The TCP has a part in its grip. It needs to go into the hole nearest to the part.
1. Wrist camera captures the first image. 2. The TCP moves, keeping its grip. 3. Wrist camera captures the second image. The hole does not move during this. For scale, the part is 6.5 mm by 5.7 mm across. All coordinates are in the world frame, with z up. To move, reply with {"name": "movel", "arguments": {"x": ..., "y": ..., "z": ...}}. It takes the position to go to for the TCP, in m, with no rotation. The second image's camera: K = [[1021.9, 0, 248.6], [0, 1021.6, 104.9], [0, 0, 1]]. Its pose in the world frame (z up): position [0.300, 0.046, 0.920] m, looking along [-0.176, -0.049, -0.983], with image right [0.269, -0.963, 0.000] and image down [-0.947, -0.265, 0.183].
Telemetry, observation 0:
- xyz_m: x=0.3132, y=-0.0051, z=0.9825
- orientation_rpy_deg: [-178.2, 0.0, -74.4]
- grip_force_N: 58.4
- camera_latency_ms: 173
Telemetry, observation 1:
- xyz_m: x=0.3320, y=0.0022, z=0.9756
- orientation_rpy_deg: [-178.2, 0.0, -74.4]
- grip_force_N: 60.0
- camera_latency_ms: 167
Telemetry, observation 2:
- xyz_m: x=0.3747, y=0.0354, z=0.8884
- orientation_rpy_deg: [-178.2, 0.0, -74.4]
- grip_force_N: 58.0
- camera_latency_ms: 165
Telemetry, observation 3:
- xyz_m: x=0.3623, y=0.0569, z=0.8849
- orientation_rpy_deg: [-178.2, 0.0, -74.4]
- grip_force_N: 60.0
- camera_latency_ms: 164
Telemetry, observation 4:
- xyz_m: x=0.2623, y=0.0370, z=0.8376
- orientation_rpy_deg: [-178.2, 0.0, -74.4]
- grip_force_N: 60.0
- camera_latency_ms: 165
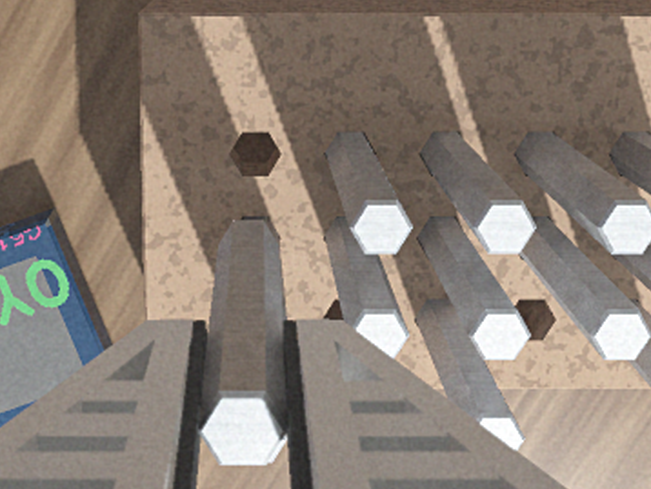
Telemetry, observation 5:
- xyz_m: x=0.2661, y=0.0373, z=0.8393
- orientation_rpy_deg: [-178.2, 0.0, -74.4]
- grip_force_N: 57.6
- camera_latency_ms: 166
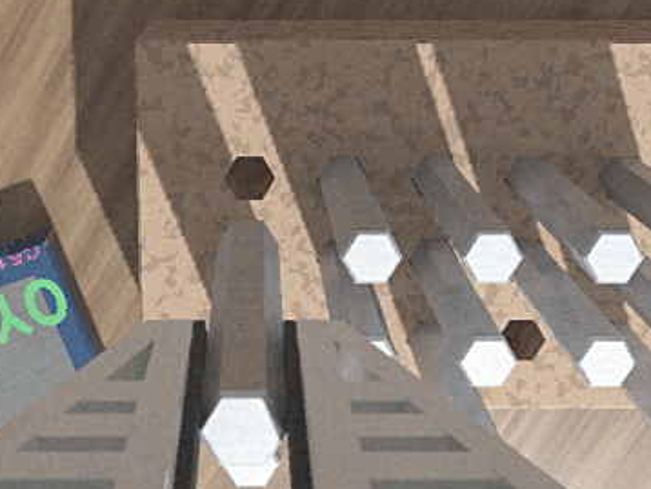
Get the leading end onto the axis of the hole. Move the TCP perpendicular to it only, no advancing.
{"name": "movel", "arguments": {"x": 0.2661, "y": 0.0372, "z": 0.8393}}
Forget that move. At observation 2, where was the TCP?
x=0.3747, y=0.0354, z=0.8884
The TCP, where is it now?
x=0.2661, y=0.0373, z=0.8393
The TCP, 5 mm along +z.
{"name": "movel", "arguments": {"x": 0.2661, "y": 0.0373, "z": 0.8443}}
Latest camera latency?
166 ms
